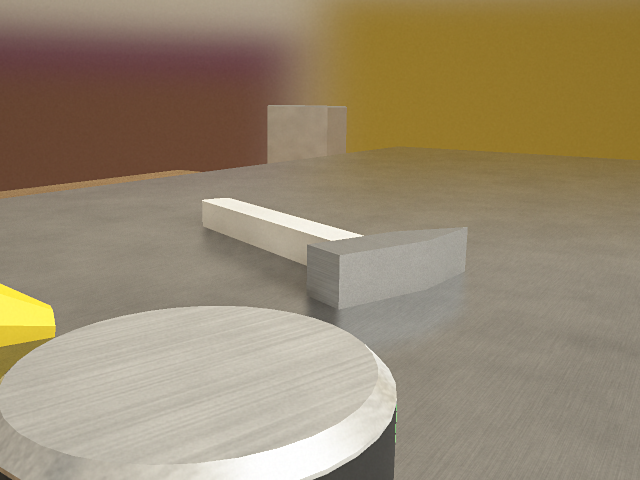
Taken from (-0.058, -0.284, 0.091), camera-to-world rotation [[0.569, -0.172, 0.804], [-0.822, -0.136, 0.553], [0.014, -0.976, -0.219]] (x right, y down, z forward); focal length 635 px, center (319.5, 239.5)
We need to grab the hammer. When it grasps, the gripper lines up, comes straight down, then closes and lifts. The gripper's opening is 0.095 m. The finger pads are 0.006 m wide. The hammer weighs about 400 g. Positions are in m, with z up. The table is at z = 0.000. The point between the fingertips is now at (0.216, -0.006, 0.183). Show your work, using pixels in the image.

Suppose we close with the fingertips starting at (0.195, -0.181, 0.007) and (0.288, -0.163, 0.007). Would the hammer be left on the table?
Open fingertips: (453, 295) and (488, 249)
Their height above the table: 0.007 m
Way in: clear.
Between the pads: nothing. They close 0.005 m to the side of it.
Answer: Yes
